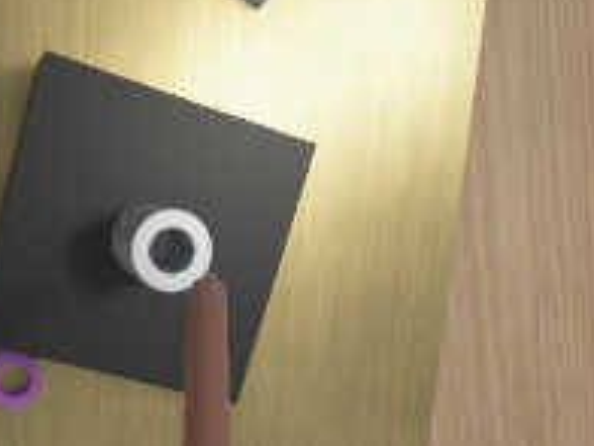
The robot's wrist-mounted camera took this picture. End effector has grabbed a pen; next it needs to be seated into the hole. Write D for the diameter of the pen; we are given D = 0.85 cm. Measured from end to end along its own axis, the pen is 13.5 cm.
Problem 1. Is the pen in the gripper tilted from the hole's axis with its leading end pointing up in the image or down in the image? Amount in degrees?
20° up
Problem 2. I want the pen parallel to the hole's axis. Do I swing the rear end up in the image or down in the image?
Up
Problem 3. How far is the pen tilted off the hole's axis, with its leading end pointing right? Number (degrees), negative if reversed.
14
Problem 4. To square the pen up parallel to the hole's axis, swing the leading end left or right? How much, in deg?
14° left
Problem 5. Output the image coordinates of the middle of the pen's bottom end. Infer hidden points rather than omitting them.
(207, 271)
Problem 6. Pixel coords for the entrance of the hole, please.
(172, 251)
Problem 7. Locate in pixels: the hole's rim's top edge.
(172, 228)
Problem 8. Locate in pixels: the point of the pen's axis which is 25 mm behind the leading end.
(207, 324)
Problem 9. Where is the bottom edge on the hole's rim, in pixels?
(172, 273)
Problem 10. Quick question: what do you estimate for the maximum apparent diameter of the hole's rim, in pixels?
45
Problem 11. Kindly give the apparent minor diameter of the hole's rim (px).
43
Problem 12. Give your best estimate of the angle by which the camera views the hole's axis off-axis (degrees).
13
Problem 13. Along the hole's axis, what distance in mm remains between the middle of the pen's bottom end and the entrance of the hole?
Unclear from nearly end-on: about 28 to 55 mm. A look from the side would help.
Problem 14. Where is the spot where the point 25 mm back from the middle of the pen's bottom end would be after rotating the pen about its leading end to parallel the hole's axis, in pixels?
(236, 285)
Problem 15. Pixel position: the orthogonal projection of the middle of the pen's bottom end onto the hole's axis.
(210, 267)
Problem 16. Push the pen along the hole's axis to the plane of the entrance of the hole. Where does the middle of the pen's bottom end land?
(170, 254)
